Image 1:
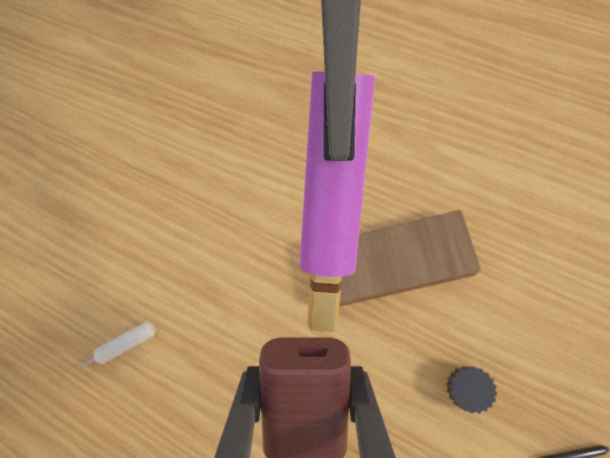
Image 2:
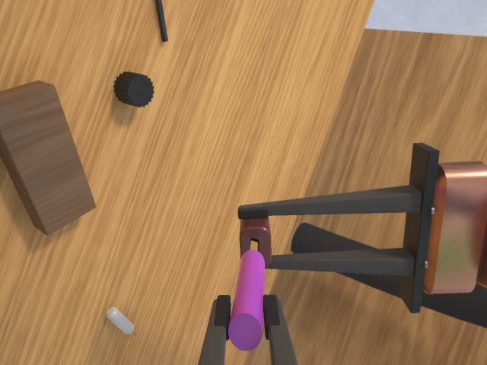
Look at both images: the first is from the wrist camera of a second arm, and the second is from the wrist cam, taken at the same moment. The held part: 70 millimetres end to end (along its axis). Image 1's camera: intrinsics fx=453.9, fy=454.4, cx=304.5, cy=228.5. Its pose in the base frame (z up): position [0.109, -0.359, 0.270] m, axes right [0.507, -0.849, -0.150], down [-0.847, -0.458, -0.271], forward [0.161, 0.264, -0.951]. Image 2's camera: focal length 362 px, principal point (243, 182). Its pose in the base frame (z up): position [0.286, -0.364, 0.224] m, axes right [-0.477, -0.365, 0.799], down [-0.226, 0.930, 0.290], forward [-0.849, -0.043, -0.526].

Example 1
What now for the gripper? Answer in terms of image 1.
Tilt the held part's rear end 4° left and 3° towards the camera, pivoting on its leading end. Roll it 2° counterclockwise, as seen from its rear end. Shift the held part 2.8 mm left. Then slide it straight in.

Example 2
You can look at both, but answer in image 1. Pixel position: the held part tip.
(322, 328)

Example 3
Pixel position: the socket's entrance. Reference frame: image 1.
(312, 352)

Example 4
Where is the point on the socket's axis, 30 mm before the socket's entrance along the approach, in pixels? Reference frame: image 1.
(312, 258)

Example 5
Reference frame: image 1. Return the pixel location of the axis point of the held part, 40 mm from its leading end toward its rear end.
(333, 193)

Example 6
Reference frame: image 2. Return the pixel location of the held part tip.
(254, 247)

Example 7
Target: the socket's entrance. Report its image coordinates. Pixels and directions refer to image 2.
(255, 245)

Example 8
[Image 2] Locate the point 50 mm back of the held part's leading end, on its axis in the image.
(248, 300)

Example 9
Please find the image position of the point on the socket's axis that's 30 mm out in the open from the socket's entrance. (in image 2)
(256, 275)

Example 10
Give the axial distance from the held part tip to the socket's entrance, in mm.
7.8 mm

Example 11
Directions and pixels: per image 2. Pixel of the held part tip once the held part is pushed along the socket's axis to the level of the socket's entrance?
(254, 241)

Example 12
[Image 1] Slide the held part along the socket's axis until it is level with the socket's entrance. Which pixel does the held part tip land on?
(321, 351)

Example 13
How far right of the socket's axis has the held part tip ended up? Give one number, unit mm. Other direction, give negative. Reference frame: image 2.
-0.4

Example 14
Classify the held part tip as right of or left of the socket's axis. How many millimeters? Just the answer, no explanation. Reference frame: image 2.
Left, 0.4 mm
